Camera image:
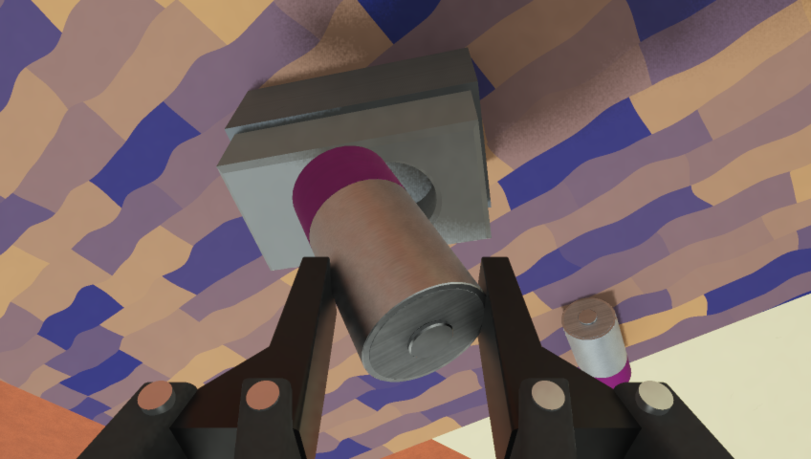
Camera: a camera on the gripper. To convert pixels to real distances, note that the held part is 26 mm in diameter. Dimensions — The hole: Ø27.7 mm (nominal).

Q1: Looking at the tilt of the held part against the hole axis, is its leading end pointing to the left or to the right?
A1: left

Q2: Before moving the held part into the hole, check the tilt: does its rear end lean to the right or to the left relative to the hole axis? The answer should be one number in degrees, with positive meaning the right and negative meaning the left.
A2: 24

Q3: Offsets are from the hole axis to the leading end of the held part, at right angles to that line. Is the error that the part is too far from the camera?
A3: No

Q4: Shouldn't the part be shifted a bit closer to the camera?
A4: No
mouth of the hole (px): (391, 203)
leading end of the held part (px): (342, 190)
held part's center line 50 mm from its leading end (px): (429, 336)
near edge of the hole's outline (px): (397, 165)
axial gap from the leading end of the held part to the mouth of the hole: 17.6 mm
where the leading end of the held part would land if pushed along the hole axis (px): (348, 155)
